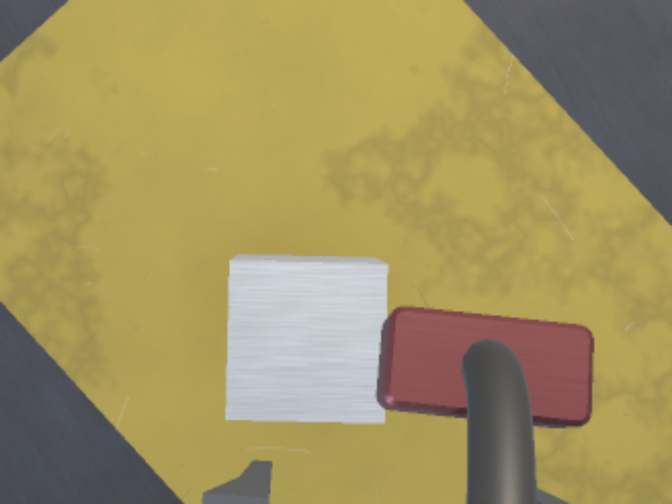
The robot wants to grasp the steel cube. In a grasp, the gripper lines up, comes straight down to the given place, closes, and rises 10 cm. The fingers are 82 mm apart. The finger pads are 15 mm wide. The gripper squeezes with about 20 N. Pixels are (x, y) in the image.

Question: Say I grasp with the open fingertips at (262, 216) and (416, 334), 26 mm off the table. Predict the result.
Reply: It slips out as the fingers close.
